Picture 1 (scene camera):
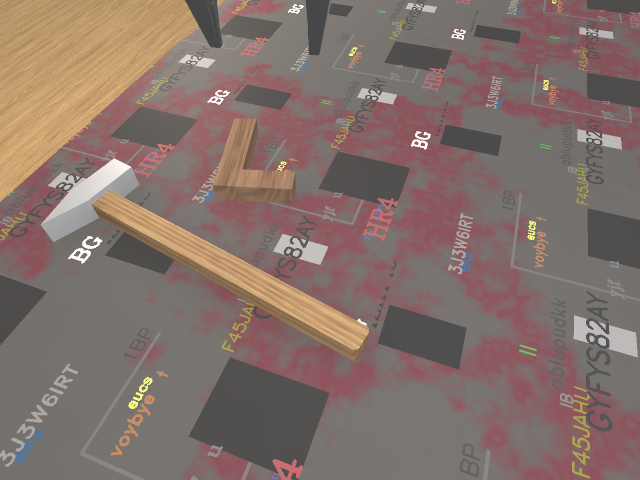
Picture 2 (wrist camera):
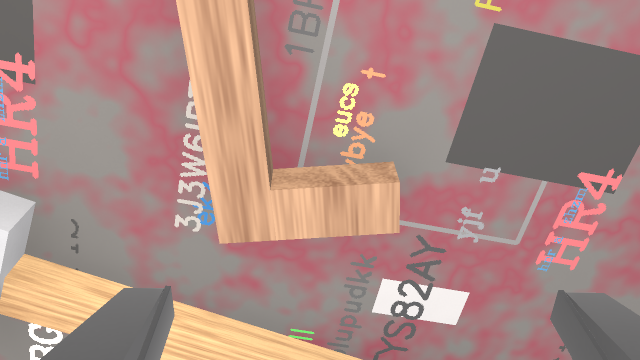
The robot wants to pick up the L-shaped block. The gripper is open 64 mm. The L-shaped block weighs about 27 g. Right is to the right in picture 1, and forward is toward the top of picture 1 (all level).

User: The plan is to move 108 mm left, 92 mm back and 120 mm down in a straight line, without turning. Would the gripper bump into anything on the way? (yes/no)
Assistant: yes
